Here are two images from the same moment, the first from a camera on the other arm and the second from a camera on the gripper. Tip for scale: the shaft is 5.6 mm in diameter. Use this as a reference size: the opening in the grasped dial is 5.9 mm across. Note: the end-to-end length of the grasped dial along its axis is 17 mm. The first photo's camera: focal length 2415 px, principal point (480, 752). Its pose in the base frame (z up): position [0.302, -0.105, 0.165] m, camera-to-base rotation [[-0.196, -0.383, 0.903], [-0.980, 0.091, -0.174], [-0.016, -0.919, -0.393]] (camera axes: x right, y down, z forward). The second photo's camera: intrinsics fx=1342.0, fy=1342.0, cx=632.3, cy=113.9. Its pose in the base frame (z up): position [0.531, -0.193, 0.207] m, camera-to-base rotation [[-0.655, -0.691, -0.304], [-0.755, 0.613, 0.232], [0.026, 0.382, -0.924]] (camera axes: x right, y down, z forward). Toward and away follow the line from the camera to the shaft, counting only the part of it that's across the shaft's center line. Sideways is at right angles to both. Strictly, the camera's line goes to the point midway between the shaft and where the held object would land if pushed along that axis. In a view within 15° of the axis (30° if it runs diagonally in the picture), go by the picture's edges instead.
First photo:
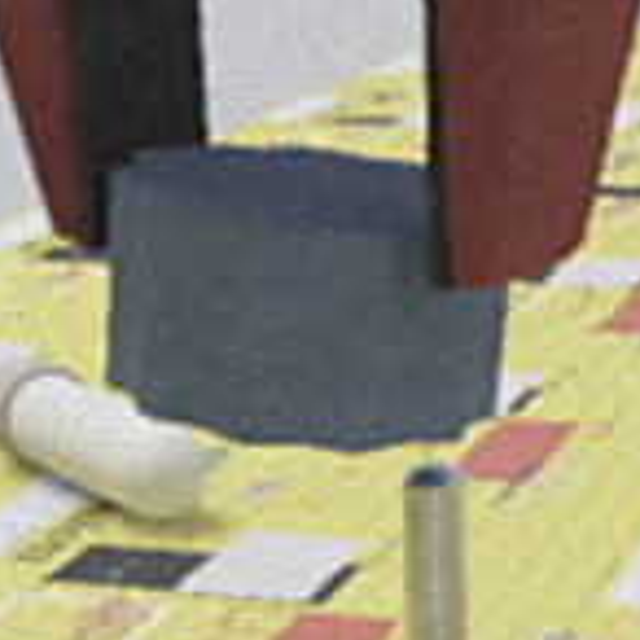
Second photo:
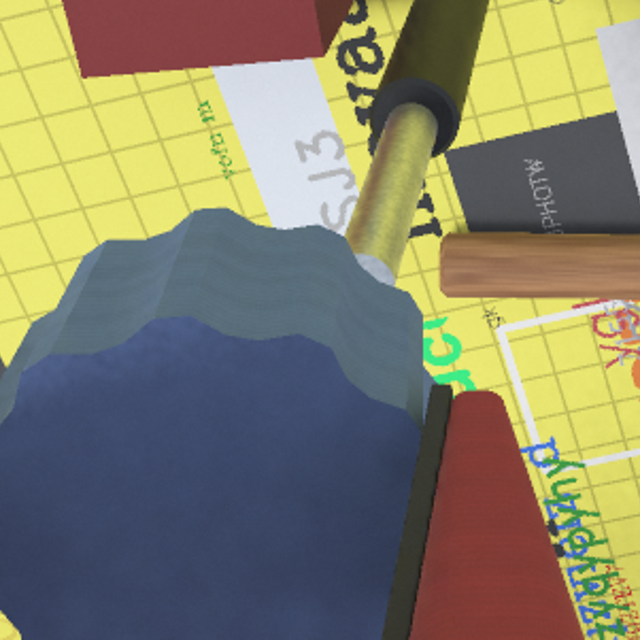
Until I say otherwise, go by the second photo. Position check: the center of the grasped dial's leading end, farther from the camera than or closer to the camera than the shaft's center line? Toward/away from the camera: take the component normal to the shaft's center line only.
Farther

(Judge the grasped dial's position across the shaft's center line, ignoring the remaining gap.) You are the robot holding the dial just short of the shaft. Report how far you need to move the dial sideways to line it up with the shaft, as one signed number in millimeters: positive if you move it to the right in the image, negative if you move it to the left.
+6.5 mm

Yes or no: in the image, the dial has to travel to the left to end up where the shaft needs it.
No

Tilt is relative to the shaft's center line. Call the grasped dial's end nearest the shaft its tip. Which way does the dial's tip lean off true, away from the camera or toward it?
Away

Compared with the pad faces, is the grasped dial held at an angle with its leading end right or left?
Left

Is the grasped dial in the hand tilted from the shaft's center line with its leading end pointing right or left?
Left

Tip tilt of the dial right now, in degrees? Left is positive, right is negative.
+5°
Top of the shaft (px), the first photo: (433, 465)
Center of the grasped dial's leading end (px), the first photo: (301, 391)
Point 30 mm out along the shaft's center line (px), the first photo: (424, 108)
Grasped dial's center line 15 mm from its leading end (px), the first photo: (315, 216)
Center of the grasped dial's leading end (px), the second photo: (235, 393)
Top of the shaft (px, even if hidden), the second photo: (359, 290)
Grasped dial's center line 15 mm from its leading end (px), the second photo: (208, 505)
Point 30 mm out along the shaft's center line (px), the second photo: (284, 523)
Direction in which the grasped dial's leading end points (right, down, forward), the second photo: [-0.14, -0.34, 0.93]
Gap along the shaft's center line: 6.7 mm
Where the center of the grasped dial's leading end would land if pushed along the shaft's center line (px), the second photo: (254, 348)
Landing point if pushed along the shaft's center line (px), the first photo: (305, 467)
